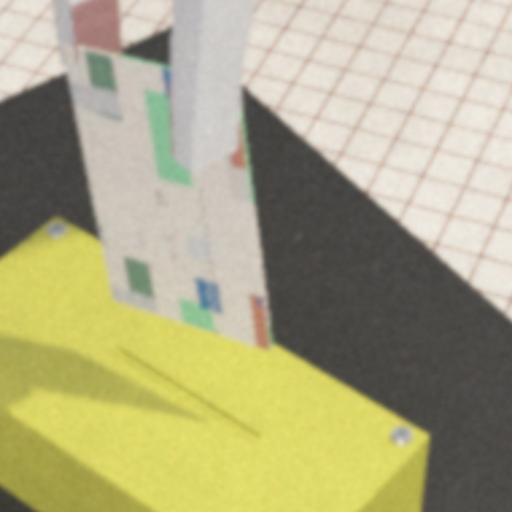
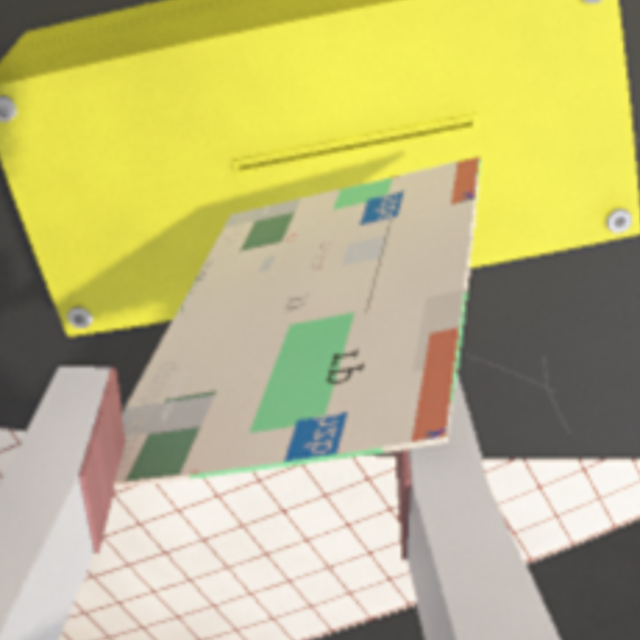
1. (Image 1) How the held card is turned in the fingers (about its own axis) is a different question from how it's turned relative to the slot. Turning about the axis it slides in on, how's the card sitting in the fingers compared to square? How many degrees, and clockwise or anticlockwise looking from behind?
19.0 degrees anticlockwise
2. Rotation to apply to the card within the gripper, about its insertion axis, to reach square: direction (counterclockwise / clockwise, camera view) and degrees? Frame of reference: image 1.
clockwise, 19.0°
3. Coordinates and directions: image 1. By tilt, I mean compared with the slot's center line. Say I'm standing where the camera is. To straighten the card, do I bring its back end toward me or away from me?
Toward
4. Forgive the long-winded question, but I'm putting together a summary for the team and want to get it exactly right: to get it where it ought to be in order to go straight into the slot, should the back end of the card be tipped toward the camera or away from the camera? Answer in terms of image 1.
Toward
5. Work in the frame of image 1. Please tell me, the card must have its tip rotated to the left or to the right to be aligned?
To the left.
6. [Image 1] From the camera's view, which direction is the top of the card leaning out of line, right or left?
Left
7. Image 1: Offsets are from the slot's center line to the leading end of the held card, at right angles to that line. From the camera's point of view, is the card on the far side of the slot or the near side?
The far side
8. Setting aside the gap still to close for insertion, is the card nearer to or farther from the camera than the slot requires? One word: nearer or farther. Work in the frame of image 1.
farther
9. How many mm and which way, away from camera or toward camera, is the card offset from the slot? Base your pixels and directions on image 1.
2.2 mm away from the camera.
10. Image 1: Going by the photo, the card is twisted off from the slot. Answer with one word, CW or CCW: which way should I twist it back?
CW
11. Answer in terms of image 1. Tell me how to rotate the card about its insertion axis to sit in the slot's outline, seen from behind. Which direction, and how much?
Clockwise, 7.2 degrees
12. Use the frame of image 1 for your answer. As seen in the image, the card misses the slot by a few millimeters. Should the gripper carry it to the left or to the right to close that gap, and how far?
To the left, 1.6 mm
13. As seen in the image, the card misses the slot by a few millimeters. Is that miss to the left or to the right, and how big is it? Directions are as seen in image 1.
To the right, 1.6 mm
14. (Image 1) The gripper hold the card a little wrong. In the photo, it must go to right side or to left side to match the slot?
Left side
